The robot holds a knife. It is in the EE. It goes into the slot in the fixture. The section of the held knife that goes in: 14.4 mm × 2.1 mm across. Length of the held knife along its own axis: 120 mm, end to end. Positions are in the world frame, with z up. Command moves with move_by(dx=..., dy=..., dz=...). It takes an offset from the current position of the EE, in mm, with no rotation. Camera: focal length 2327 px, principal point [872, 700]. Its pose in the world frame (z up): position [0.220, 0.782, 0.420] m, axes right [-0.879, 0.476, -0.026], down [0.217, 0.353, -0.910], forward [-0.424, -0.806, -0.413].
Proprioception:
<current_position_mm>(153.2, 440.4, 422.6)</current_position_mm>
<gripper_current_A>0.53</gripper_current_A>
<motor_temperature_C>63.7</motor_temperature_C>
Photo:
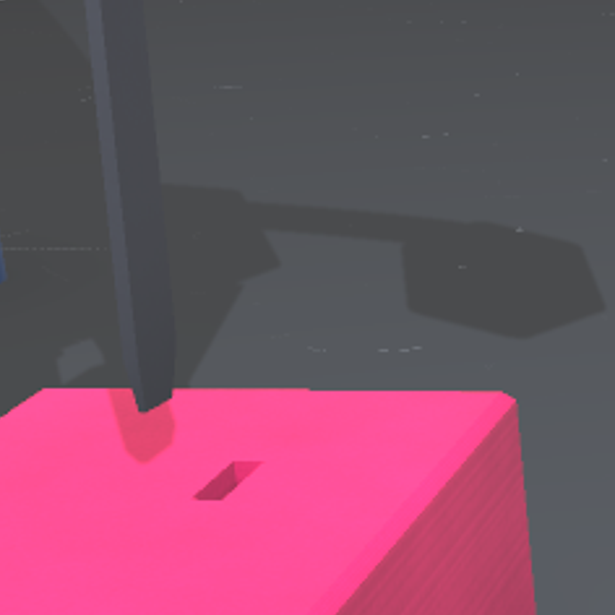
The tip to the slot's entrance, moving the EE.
move_by(dx=-7.0, dy=7.8, dz=-10.3)
